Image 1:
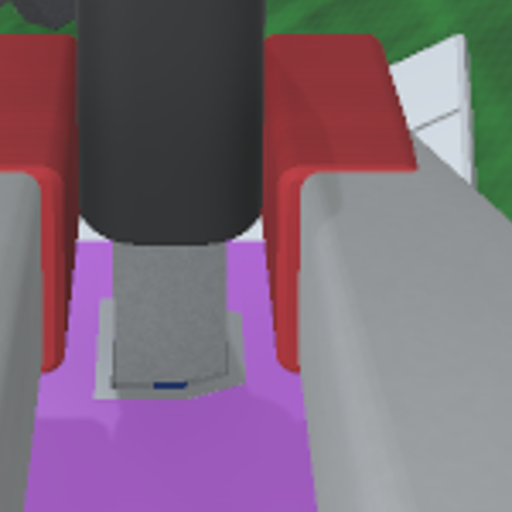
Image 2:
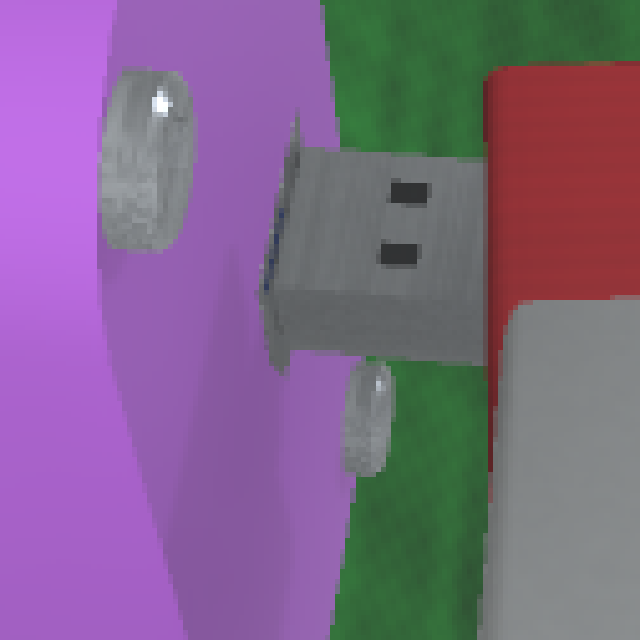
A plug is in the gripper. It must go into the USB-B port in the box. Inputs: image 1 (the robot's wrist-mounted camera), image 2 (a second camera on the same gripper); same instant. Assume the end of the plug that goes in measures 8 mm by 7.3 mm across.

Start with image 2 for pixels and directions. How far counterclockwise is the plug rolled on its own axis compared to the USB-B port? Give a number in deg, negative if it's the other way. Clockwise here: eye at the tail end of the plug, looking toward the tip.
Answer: 0
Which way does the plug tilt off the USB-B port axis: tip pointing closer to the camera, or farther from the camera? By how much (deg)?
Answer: 0°
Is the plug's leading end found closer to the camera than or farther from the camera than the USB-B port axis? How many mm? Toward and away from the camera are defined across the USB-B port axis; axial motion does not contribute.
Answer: 0.0 mm
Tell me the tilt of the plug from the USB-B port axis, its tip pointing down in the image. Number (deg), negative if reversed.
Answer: 0
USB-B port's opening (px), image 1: x=170, y=347
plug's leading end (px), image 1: x=170, y=345
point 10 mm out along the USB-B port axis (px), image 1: x=170, y=217
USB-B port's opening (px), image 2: x=287, y=258
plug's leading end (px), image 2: x=290, y=259
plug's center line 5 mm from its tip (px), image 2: x=394, y=267
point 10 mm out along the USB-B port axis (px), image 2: x=495, y=275
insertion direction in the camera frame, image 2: [-1.00, -0.08, 0.04]
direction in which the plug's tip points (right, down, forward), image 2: [-1.00, -0.08, 0.04]
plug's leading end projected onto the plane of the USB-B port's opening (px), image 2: x=287, y=258
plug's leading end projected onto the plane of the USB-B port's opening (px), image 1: x=170, y=347
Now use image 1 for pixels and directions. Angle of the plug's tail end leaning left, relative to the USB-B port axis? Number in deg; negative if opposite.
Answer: 0
